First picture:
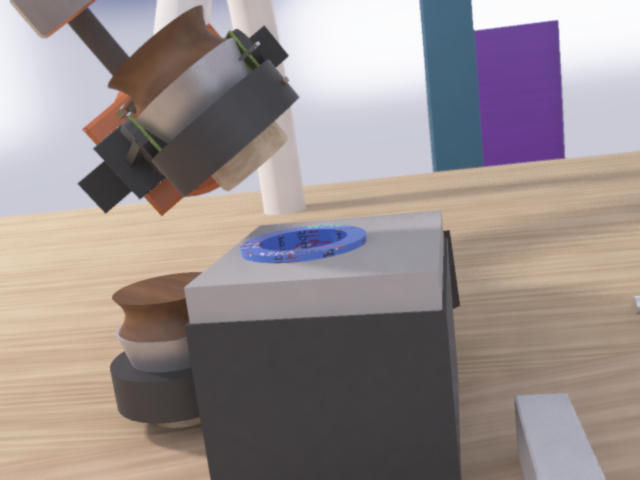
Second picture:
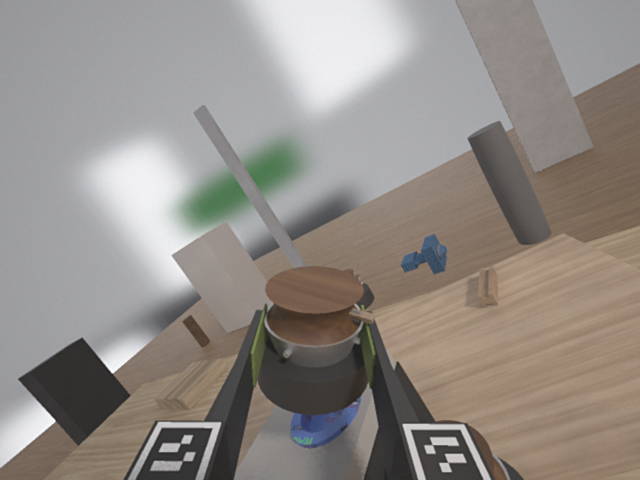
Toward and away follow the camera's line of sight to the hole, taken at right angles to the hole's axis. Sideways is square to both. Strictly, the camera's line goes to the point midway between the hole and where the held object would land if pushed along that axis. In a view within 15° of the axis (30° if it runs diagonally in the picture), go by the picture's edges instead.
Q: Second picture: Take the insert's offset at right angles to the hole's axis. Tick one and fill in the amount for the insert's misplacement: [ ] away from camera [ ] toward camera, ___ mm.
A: Toward camera, 16.3 mm
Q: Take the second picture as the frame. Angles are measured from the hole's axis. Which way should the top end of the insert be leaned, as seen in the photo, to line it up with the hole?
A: Left
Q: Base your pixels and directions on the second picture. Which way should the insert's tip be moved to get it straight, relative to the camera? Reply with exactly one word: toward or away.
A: toward
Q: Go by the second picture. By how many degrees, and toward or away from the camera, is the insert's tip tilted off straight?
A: 21 degrees, away from the camera.
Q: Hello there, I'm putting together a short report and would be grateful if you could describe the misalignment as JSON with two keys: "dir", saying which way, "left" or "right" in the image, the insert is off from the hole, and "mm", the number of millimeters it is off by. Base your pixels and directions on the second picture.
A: {"dir": "right", "mm": 2.7}
